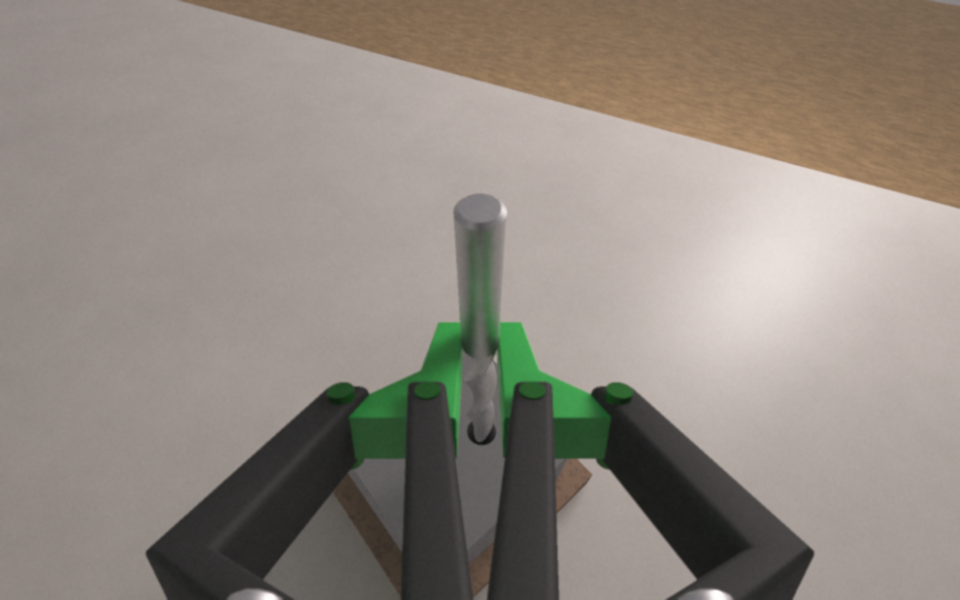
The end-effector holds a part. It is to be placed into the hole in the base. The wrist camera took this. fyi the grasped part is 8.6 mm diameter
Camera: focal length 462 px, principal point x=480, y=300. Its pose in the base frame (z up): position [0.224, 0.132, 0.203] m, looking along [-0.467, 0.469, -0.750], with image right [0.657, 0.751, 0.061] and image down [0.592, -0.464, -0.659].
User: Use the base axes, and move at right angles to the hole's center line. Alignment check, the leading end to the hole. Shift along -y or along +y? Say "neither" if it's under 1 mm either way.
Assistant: +y
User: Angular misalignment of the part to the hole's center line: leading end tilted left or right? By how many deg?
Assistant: right, 3°
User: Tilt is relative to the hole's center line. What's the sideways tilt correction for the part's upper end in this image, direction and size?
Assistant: Right, 3°
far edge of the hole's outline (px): x=483, y=417
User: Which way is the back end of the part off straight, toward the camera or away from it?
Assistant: Toward the camera, by 4°.
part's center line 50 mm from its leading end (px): x=479, y=344
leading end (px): x=479, y=428
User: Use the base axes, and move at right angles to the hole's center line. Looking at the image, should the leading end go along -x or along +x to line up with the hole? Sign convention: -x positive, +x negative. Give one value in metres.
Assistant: +0.0024
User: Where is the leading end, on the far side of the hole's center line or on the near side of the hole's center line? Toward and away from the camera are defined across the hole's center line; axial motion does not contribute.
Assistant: near side
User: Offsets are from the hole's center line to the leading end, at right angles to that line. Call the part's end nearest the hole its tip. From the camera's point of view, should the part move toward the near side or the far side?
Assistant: Toward the far side.
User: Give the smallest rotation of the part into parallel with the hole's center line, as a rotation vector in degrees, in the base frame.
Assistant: [-5, -1, 0]
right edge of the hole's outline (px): x=496, y=433
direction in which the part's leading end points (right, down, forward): [0.00, 0.61, 0.80]
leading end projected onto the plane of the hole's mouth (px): x=478, y=443
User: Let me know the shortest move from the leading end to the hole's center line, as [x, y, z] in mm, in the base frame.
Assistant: [-2.4, 3.6, 0.0]
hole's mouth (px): x=481, y=431
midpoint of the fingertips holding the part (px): x=479, y=339
